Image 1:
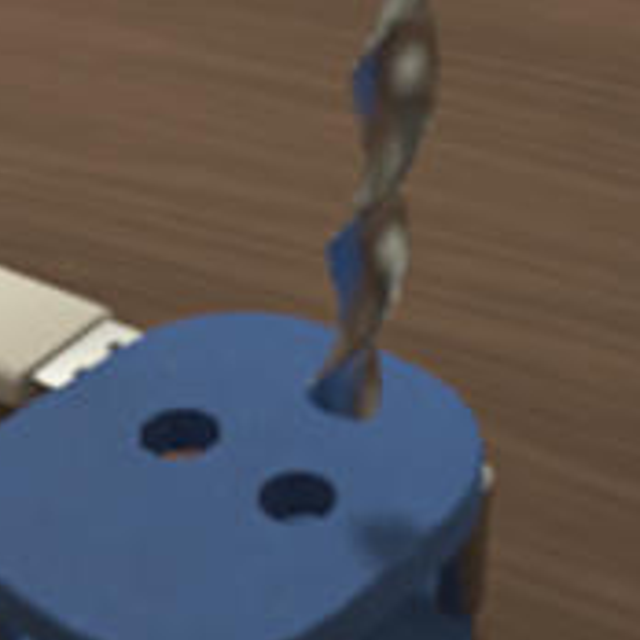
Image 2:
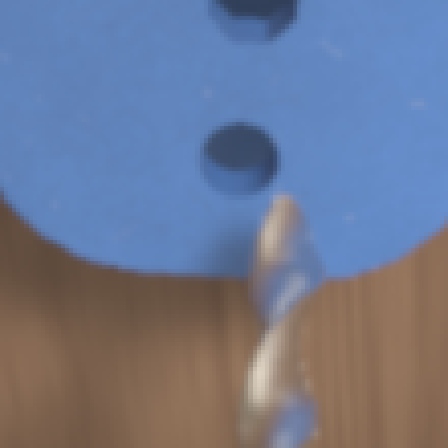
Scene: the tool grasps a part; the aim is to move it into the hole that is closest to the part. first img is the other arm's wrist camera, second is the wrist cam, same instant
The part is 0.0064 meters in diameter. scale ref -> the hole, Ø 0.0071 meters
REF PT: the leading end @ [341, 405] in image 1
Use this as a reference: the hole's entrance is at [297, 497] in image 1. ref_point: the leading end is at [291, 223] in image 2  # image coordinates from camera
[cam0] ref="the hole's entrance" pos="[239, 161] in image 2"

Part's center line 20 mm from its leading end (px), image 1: [370, 227]
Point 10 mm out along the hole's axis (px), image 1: [293, 405]
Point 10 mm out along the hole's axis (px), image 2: [240, 216]
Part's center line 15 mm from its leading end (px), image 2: [283, 349]
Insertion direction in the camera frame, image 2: [0.01, -0.67, 0.74]
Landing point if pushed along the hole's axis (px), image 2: [288, 179]
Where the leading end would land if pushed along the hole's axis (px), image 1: [342, 477]

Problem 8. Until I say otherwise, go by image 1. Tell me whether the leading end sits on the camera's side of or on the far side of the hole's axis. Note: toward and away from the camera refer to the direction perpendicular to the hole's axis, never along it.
Far side

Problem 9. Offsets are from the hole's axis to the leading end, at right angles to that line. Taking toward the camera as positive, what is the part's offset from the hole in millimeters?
-2.5 mm

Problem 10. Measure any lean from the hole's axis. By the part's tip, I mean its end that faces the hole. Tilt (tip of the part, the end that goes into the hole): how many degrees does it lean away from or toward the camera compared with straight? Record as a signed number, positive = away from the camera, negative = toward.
10°

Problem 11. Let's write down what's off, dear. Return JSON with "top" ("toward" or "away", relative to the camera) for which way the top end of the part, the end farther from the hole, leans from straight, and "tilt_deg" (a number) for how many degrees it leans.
{"top": "toward", "tilt_deg": 10}

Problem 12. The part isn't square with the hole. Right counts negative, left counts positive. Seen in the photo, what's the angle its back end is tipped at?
-7°

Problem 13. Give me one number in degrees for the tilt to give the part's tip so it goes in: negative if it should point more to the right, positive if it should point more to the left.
-7°

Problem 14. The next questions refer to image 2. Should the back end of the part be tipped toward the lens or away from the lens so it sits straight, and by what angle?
Toward the lens, 12°

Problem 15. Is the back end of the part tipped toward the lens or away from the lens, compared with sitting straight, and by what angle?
Away from the lens, 12°

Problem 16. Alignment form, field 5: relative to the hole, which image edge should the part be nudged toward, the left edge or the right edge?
Left edge

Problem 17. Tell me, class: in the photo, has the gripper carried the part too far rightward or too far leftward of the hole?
It has carried it too far rightward.

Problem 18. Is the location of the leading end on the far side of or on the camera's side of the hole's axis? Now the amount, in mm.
2.0 mm to the far side
